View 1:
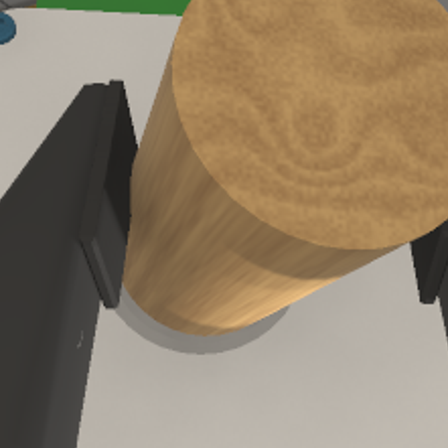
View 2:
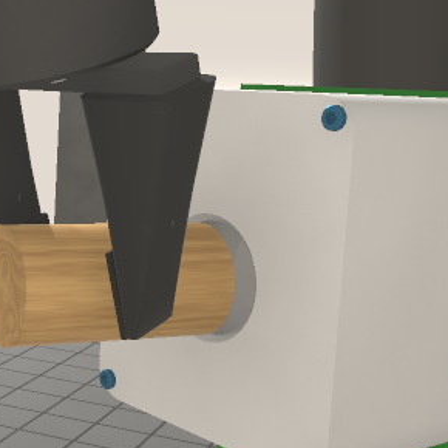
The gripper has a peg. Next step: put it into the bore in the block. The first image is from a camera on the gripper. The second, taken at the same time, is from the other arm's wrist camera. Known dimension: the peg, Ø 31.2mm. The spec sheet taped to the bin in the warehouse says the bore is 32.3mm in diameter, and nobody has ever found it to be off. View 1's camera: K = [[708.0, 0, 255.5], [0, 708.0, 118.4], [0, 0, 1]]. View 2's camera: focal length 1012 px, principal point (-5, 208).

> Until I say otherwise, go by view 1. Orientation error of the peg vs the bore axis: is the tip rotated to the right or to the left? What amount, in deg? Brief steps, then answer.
Tip at (206, 240)
50 mm back along its center line: (300, 128)
If it were straight, that would be at (231, 115)
The difference has a component of 70.5 px to the right
At about 9.41 px/mm, that's 70.5 / 9.41 = 7.5 mm
Its tail end leans asin(7.5 / 50) = 9° that way, so its tip points to the left
So: left, 9°
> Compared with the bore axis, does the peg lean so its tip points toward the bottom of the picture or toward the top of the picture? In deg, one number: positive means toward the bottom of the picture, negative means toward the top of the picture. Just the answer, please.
-1
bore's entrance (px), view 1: (203, 243)
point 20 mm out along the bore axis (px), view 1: (209, 208)
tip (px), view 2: (199, 278)
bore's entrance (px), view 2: (207, 278)
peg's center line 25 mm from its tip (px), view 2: (122, 281)
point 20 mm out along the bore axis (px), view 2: (153, 283)
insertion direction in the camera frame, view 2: [0.84, -0.04, 0.54]
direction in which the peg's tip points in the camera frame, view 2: [0.91, 0.00, 0.41]
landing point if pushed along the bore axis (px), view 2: (206, 277)
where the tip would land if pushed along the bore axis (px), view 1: (205, 243)
